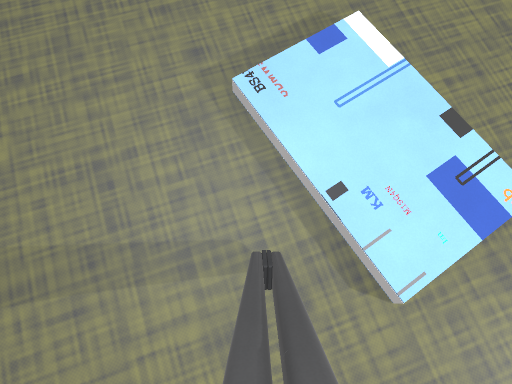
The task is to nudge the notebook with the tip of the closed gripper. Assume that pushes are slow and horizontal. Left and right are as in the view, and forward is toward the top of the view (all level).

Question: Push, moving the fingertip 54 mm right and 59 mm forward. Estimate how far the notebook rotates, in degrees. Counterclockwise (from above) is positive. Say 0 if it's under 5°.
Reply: 0
